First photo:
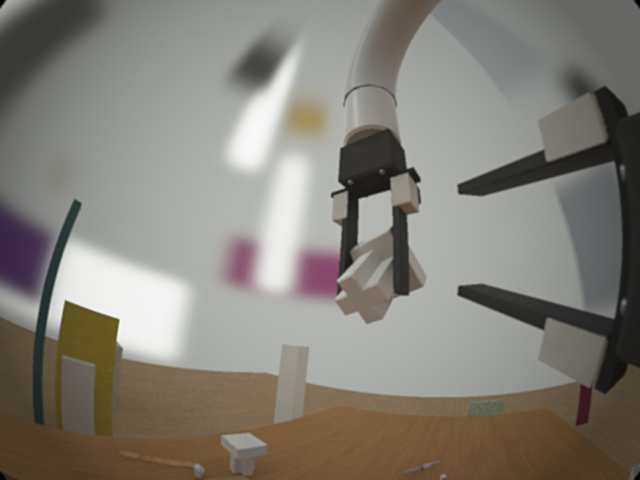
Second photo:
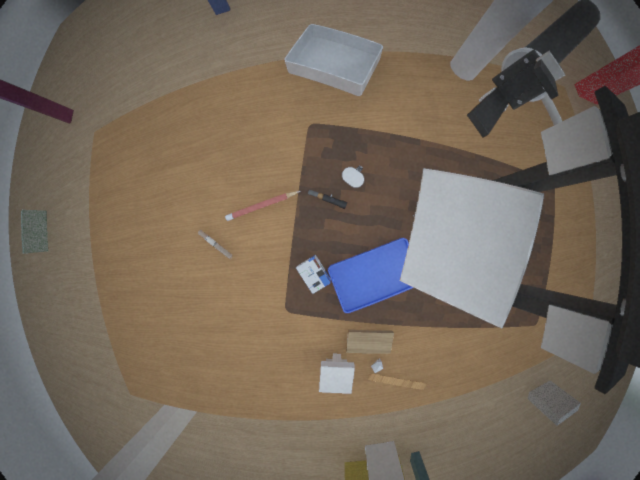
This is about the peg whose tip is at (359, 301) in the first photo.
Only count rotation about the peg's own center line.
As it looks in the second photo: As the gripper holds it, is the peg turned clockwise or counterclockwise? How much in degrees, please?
17 deg clockwise
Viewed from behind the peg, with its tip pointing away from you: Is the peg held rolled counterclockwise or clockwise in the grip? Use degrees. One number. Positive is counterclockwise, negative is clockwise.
-17
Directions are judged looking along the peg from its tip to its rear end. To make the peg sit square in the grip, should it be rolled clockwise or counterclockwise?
Clockwise
